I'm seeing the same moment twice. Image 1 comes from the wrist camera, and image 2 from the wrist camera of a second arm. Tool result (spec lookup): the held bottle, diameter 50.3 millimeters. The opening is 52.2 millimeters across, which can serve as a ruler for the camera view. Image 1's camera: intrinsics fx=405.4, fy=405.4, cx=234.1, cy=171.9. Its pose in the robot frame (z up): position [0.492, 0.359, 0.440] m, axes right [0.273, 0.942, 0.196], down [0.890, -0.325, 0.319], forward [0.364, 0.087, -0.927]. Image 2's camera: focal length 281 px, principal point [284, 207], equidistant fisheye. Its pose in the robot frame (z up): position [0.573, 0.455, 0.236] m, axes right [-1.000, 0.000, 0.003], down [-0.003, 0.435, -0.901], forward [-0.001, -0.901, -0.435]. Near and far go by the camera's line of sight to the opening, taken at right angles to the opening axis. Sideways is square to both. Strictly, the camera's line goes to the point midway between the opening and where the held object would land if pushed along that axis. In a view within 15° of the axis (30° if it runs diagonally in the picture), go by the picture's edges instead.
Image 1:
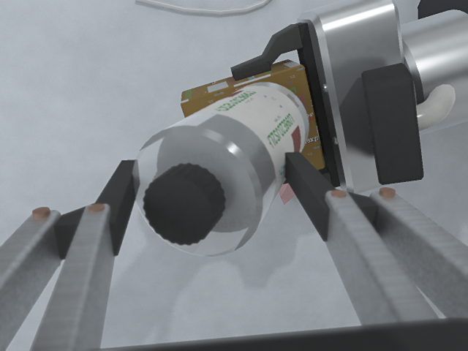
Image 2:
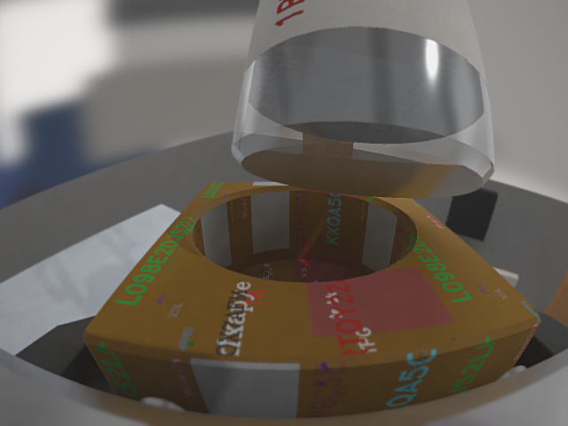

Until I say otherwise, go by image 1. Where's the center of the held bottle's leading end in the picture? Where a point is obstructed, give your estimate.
[266, 125]
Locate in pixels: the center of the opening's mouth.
[249, 142]
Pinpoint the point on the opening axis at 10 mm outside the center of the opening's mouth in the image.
[251, 147]
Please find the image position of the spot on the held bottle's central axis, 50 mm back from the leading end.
[239, 150]
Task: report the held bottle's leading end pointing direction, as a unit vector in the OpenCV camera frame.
[0.32, -0.34, 0.89]
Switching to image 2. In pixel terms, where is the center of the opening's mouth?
[301, 215]
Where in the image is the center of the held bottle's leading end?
[361, 180]
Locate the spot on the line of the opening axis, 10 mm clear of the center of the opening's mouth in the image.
[302, 175]
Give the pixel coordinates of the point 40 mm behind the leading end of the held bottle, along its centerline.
[364, 20]
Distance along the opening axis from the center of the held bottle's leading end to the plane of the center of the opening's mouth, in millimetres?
11.9 mm
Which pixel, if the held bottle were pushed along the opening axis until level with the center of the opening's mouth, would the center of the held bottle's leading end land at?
[356, 236]
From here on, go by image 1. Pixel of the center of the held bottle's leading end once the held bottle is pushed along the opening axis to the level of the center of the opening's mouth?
[262, 120]
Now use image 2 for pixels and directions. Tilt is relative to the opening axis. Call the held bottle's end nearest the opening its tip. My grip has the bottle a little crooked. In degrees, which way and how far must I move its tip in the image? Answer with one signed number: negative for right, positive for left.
-2°
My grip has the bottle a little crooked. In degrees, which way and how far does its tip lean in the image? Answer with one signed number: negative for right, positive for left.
2°
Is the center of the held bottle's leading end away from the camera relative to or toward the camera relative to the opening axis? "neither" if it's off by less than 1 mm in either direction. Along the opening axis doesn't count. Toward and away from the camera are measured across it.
Toward
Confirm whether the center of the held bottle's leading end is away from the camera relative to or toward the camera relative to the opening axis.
Toward
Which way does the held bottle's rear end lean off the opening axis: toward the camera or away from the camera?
Away
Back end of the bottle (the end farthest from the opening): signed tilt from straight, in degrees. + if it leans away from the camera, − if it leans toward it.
24°
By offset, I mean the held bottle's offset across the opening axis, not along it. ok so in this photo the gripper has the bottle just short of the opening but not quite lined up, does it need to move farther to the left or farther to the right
farther to the left
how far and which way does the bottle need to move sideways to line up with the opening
12.6 mm left
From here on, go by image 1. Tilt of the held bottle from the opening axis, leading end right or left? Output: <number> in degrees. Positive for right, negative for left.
21
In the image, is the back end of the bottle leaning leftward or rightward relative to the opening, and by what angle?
Leftward, 21°
